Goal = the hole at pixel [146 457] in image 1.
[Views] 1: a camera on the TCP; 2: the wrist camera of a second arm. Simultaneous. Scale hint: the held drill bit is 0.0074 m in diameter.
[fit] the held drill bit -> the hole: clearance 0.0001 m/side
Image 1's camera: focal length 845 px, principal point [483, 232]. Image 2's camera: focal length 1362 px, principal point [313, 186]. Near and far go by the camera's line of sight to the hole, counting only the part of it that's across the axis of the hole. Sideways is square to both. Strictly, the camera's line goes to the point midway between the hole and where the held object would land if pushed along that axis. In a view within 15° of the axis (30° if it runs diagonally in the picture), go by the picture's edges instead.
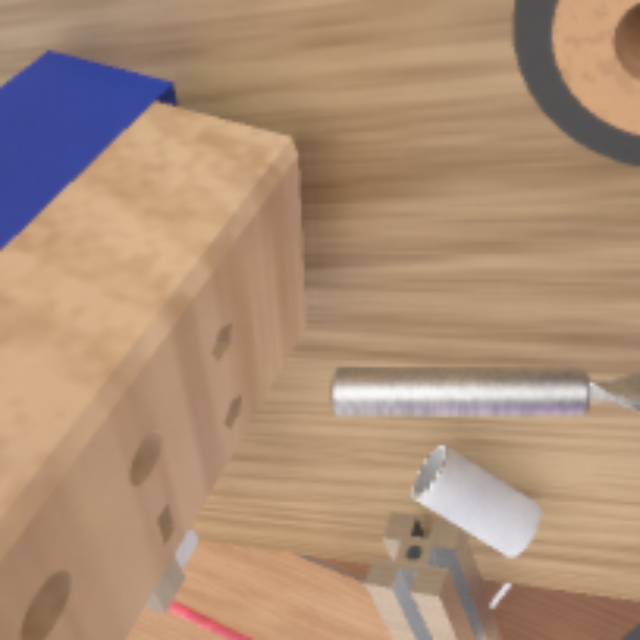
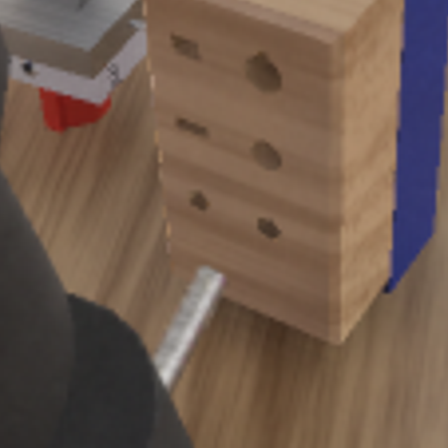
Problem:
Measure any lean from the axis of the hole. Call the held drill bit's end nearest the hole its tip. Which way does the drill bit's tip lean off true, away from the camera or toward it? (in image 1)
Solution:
Toward
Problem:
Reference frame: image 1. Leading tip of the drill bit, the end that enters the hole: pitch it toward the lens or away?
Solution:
Away
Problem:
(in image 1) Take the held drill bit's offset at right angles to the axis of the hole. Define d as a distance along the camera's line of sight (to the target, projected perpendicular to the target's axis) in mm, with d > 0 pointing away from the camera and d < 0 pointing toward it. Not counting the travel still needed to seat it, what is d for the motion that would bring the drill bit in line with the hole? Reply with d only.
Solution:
-12
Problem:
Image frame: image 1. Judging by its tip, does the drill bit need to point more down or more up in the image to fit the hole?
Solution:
up
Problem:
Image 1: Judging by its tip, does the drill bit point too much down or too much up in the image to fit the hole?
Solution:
down
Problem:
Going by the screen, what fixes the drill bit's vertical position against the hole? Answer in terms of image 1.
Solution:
Bring it lower
